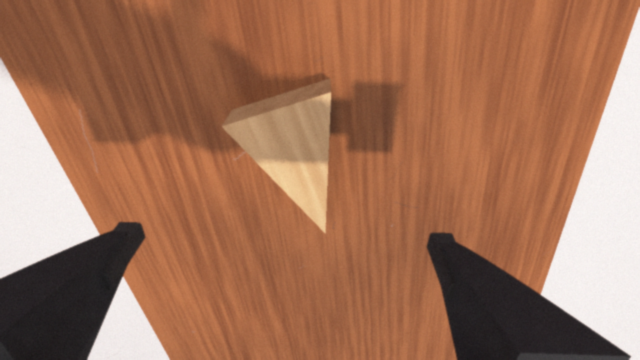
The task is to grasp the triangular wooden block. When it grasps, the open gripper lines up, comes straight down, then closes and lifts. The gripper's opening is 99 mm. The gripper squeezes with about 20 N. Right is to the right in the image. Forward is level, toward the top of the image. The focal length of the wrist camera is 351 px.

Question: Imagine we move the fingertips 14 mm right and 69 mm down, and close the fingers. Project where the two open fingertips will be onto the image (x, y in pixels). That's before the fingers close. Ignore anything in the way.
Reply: [230, 142] and [421, 149]

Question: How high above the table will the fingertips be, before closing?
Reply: 4 mm

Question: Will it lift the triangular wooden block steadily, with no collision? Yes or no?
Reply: Yes
